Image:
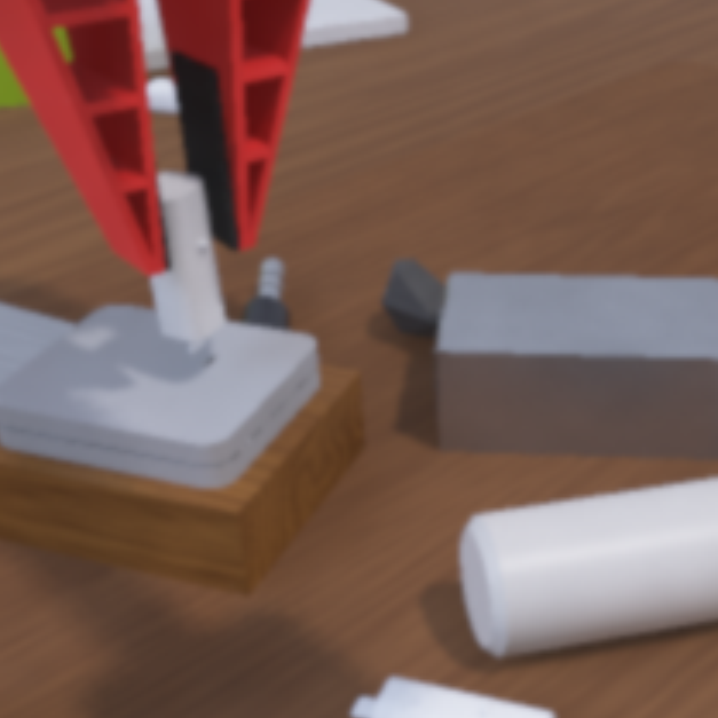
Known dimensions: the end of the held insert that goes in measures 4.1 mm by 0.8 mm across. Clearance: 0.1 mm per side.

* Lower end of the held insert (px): (197, 348)
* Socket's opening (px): (209, 360)
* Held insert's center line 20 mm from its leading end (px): (179, 248)
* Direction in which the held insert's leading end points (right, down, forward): [0.02, 0.74, 0.67]
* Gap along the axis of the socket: 6.1 mm
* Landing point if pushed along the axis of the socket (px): (201, 376)

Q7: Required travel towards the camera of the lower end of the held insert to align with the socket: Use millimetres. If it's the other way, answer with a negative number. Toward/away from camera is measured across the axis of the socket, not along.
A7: -6.2

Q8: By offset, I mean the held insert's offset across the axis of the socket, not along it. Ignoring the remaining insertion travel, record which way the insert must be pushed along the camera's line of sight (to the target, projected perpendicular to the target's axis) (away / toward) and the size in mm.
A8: Away, 6.2 mm

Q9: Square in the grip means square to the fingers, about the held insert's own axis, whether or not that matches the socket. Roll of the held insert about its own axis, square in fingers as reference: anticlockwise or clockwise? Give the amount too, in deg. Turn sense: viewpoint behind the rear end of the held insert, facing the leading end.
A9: Can't tell exactly from this view: probably between 3.0° clockwise and 69.0° anticlockwise. A closer look or another angle would help.

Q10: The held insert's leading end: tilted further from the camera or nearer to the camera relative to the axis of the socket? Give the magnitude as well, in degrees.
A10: 2.6° further

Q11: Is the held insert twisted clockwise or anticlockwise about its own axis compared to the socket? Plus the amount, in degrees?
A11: Can't tell exactly from this view: probably between 35.0° clockwise and 37.0° anticlockwise. A closer look or another angle would help.
